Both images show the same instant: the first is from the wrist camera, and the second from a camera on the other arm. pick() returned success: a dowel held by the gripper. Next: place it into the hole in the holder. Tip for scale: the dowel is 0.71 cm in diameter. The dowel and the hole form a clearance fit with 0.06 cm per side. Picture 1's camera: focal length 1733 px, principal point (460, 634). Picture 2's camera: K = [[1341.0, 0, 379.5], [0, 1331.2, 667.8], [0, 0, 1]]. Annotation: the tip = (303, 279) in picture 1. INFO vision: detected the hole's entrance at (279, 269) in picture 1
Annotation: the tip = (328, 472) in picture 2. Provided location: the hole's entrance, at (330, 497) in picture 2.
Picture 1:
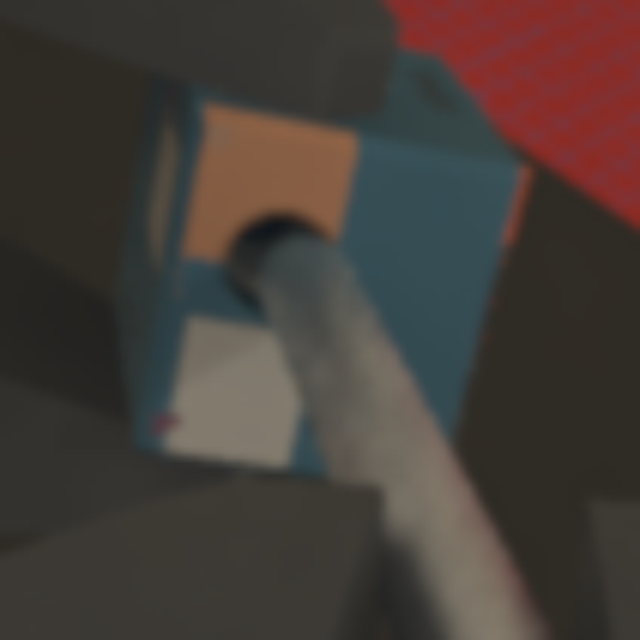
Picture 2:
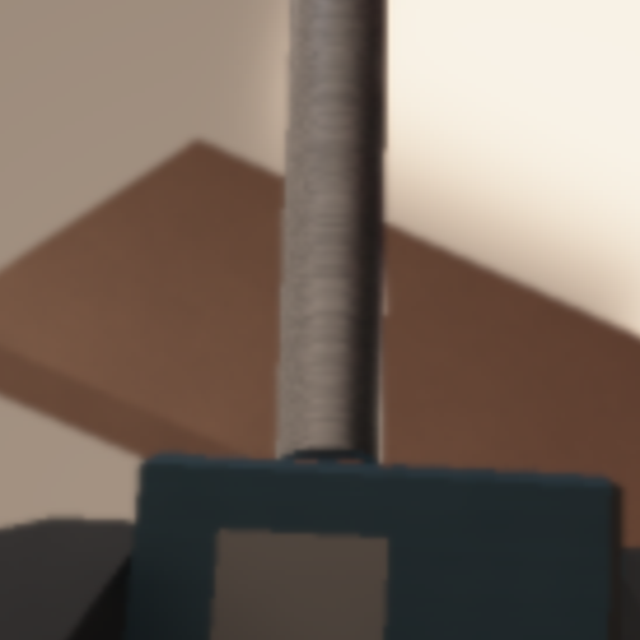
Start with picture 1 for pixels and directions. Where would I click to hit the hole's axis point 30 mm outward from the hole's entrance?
(335, 436)
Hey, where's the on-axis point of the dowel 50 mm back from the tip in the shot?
(447, 589)
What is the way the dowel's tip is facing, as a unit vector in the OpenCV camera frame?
[-0.22, -0.49, 0.84]
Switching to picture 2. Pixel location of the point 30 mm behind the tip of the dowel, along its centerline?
(337, 73)
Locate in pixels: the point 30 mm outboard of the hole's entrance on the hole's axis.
(355, 85)
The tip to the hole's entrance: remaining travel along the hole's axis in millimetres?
2.2 mm
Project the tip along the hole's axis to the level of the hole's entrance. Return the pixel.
(327, 504)
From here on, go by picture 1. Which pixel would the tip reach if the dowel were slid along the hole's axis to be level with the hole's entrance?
(299, 269)
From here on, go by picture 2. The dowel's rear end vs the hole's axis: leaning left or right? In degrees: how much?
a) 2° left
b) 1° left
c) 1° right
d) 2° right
a
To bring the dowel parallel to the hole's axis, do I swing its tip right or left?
Left
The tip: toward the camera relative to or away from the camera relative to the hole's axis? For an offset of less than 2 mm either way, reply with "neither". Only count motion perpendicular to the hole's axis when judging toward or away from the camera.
neither
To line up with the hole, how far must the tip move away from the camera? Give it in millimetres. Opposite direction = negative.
-1.5
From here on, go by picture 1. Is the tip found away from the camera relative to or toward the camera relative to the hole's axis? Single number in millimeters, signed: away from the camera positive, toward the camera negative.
0.5
